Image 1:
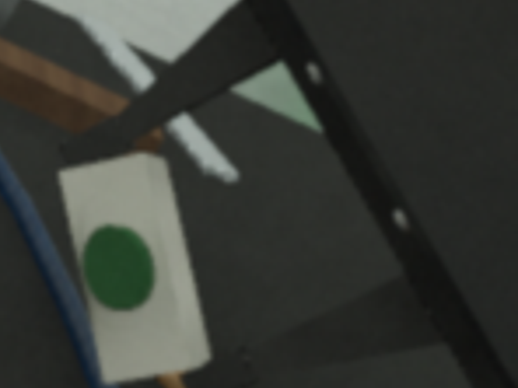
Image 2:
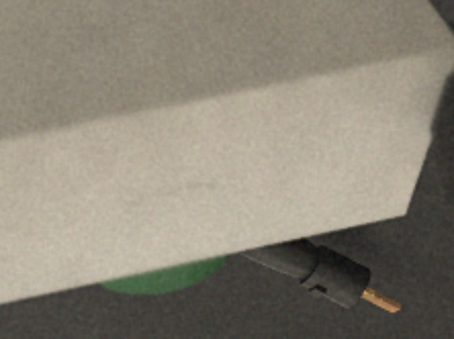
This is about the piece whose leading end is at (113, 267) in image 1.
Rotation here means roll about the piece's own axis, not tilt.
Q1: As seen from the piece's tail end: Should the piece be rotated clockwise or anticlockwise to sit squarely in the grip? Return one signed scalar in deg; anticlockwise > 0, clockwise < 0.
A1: -16
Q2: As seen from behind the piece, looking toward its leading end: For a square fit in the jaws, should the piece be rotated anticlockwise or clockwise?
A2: Clockwise
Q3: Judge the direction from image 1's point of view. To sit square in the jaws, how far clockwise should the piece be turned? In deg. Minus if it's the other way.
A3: -16
